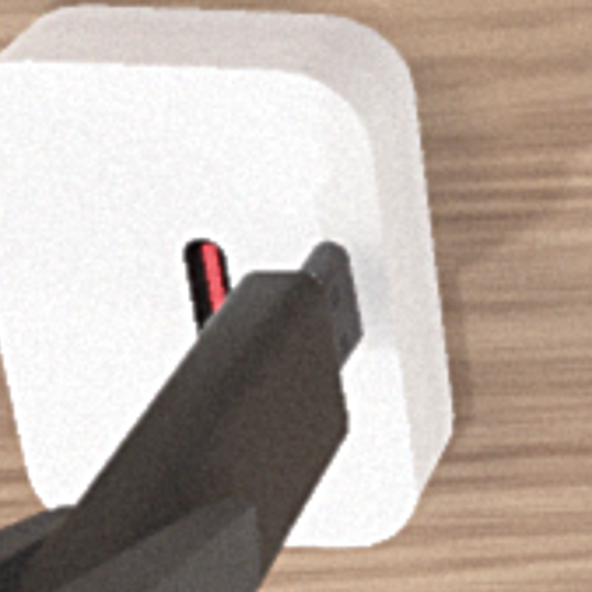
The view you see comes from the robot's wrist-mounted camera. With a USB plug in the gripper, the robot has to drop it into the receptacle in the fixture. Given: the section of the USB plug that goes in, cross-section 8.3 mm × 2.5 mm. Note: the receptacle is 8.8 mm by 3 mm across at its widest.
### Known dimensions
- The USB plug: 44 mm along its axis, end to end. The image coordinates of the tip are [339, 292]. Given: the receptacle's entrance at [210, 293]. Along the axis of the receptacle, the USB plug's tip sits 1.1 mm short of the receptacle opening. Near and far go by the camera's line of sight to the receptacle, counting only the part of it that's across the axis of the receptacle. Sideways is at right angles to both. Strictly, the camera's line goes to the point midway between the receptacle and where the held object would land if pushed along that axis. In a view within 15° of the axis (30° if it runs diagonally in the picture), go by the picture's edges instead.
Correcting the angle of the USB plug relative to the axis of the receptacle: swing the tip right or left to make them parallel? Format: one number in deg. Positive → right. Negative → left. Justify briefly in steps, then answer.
Tip at [339, 292]
20 mm back along its center line: [211, 485]
If it were straight, that would be at [211, 485]
The difference has a component of 0.0 px left
At about 17.93 px/mm, that's 0.0 / 17.93 = 0.0 mm
Its rear end leans asin(0.0 / 20) = 0° that way
Final answer: 0
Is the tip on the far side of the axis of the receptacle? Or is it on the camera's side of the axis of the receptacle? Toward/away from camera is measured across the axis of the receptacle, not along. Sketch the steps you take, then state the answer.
Tip at [339, 292], receptacle at [210, 293]
Gap along the axis ≈ 1.1 mm
Pushed straight in, it lands at [344, 283]
Its miss has a component of 76.0 px towards the camera
Scale that way ≈ 12.35 px/mm
Offset = 76.0 / 12.35 = 6.2 mm
Final answer: Camera's side
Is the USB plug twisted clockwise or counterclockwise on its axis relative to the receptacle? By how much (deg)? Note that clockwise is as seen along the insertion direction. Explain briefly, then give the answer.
Across its tip, its midline runs from [320, 292] to [357, 292]
Matched to the receptacle, that would run from [319, 291] to [358, 292]
So it's rolled about 2° counterclockwise
Final answer: Counterclockwise, 2°
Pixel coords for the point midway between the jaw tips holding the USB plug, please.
[173, 533]
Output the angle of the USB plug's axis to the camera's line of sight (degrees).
39°
